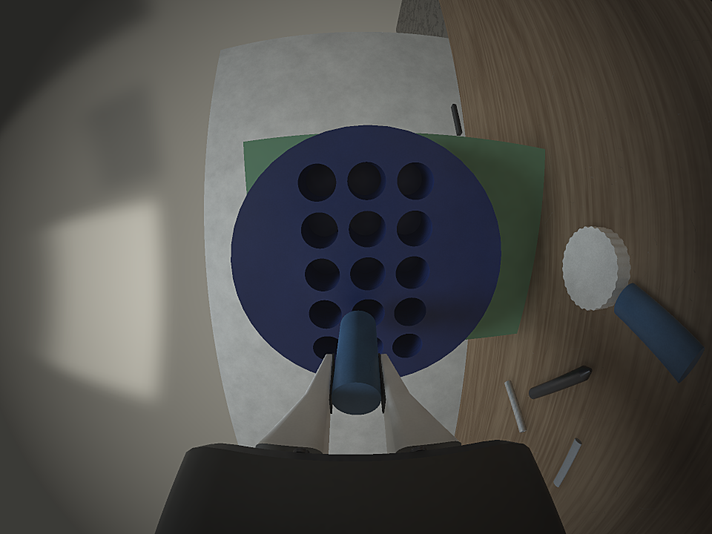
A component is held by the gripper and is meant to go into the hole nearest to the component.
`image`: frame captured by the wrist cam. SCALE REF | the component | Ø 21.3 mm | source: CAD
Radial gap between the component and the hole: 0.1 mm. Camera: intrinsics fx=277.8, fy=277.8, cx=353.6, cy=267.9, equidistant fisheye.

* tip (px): (358,325)
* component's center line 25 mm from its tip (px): (357,351)
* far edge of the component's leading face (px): (359,340)
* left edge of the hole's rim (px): (351,315)
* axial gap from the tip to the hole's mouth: 14 mm
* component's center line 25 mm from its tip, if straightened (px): (359,351)
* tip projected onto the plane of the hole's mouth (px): (357,313)
